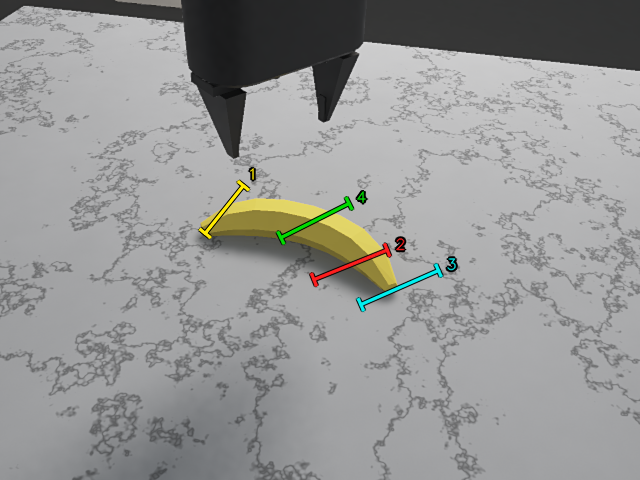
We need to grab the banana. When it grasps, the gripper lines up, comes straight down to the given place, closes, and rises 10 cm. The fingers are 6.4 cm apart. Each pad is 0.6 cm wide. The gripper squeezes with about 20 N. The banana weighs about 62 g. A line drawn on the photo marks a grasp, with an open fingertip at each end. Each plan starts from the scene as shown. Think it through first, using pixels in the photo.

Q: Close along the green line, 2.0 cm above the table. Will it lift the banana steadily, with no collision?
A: Open fingertips: (280, 237) and (349, 203)
Way in: clear.
The fingers overlap it by 0.5 cm from their tips.
They meet a corner or a slope.
That's too steep for friction to hold.
Answer: No

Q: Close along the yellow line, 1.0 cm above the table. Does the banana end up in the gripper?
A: Open fingertips: (205, 233) and (243, 185)
Way in: clear.
The fingers overlap it by 0.7 cm from their tips.
They meet a corner or a slope.
That's too steep for friction to hold.
Answer: No.
